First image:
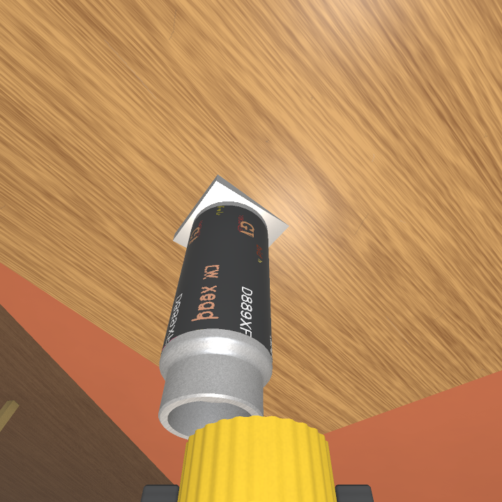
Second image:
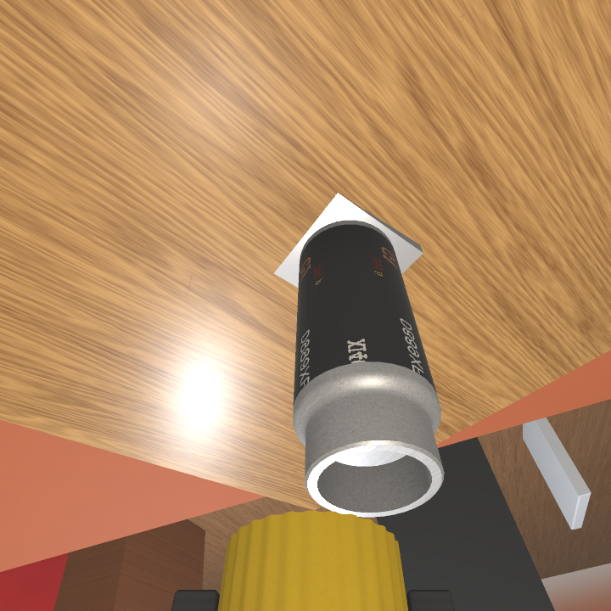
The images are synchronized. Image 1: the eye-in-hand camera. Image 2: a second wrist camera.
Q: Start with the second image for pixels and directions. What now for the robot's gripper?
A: Move the held cap 16.2 mm to the right and 7.9 mm toward the viewer. Then slide it straight on.
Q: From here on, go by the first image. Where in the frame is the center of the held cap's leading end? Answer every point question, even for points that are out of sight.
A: [257, 450]
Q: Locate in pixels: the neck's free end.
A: [211, 422]
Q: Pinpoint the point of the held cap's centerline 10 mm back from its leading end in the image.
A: [257, 489]
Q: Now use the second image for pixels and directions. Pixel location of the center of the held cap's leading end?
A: [313, 551]
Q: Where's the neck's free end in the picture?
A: [374, 484]
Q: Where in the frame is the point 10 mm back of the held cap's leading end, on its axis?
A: [313, 598]
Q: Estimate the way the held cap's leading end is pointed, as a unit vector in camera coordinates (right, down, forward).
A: [0.00, -0.63, 0.78]
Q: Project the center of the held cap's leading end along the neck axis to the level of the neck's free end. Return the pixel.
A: [312, 502]
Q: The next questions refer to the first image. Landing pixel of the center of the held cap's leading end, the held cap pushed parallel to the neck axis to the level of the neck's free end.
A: [257, 409]
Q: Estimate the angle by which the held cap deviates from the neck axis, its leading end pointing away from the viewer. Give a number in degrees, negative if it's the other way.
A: 1
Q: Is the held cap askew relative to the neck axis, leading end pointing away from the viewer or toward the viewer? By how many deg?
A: 1 degree away
